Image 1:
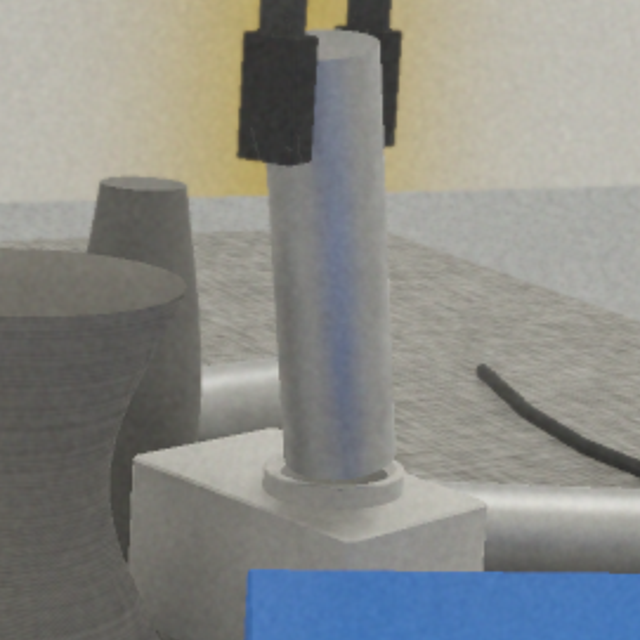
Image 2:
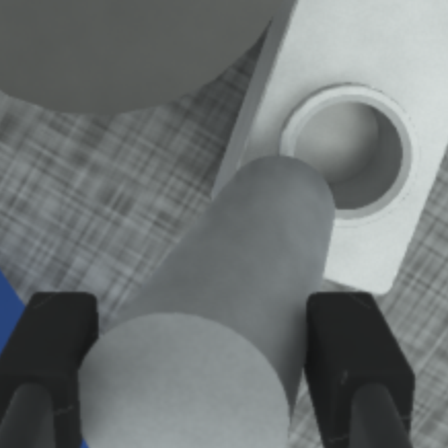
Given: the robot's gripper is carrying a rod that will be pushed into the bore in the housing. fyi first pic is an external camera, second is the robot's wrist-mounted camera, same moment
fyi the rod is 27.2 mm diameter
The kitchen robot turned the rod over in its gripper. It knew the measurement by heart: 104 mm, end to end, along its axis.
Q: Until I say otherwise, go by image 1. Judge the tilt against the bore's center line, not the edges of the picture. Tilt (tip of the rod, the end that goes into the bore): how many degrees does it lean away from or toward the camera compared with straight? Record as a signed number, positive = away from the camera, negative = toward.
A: 10°
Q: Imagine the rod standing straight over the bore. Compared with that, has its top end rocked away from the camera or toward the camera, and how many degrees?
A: Toward the camera, 10 degrees.
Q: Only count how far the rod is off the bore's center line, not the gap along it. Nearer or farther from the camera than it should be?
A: nearer
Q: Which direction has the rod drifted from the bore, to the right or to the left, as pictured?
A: It has drifted to the right.
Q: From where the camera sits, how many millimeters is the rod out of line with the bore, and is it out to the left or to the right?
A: 1.2 mm, to the right
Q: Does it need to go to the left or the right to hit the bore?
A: left
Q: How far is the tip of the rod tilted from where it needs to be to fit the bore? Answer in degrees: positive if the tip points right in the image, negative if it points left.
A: +6°
